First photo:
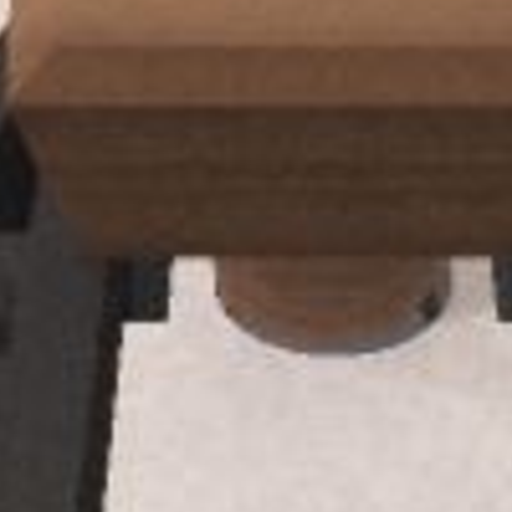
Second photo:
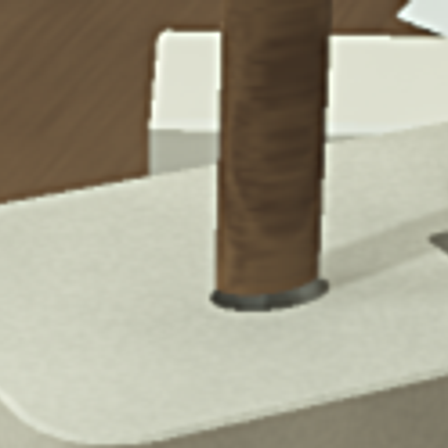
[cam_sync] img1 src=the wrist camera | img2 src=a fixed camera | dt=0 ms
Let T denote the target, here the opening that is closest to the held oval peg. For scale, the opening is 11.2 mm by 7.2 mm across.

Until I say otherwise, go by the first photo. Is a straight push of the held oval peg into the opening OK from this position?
Yes. It's lined up and straight, so slide it straight in.
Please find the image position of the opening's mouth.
[333, 279]
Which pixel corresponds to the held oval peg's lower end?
[323, 280]
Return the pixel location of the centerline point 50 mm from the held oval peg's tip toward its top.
[334, 21]
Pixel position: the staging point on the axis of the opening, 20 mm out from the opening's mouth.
[338, 204]
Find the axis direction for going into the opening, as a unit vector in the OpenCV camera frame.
[0.00, 0.27, 0.96]
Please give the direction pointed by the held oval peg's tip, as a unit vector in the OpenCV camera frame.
[0.00, 0.27, 0.96]
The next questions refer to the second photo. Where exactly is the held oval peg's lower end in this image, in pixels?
[267, 278]
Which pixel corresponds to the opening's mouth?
[270, 292]
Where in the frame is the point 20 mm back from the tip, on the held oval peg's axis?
[275, 52]
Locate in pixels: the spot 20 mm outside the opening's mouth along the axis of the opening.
[278, 67]
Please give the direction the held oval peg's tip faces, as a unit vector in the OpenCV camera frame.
[-0.02, 0.81, 0.58]
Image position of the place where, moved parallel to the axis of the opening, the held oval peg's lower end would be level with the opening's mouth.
[266, 294]
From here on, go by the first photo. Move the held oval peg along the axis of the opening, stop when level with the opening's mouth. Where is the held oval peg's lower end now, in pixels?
[323, 285]
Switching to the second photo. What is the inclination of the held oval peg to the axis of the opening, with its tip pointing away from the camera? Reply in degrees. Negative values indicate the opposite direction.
0
